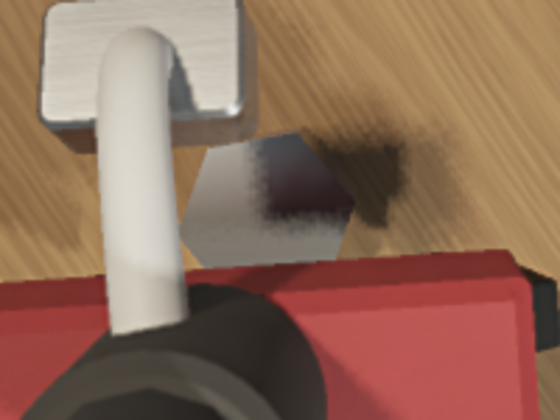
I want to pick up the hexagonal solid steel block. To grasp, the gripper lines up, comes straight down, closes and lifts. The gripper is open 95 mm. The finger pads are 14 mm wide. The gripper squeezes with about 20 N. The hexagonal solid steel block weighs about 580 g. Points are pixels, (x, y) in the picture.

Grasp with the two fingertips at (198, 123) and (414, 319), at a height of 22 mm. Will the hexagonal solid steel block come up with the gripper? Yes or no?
Yes
